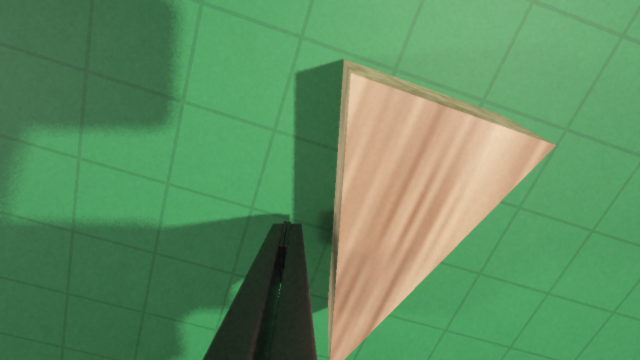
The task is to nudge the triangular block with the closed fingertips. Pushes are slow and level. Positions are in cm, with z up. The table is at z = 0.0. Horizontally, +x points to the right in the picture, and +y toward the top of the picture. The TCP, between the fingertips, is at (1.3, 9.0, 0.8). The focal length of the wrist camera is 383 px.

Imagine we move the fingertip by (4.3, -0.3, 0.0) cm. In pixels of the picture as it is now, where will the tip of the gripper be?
(411, 246)

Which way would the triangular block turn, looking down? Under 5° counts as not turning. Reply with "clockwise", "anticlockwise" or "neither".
anticlockwise
